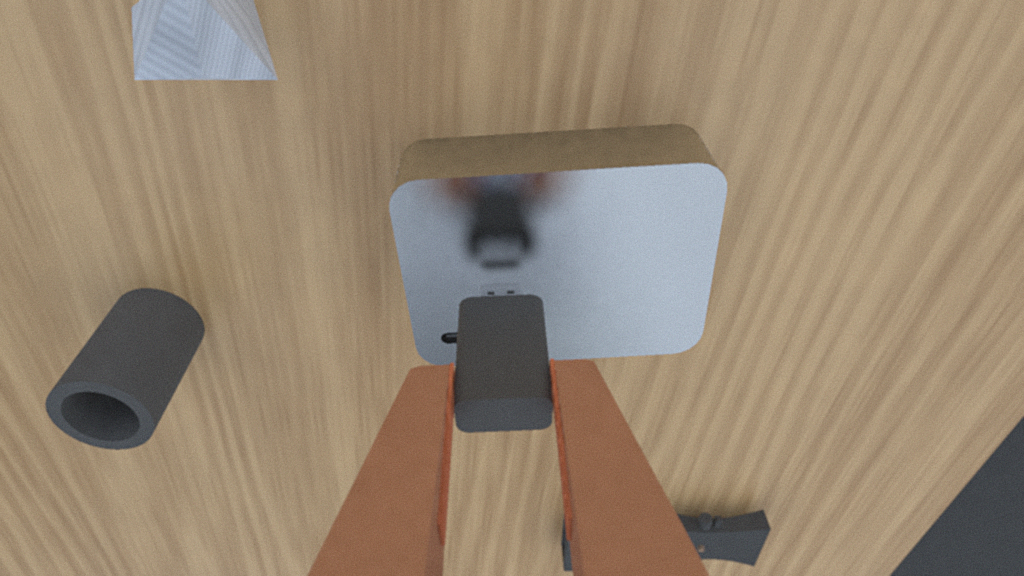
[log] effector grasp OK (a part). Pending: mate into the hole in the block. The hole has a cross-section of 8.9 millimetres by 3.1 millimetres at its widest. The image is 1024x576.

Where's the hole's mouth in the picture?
(461, 337)

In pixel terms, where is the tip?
(500, 287)

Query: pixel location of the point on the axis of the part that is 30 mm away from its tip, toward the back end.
(503, 404)

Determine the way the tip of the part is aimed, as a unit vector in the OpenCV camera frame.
[-0.02, -0.61, 0.79]

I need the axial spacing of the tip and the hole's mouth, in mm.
3.7 mm

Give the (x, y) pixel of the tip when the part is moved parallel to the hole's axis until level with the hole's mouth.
(500, 276)

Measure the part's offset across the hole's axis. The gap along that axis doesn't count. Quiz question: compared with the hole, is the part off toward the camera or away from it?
Toward it
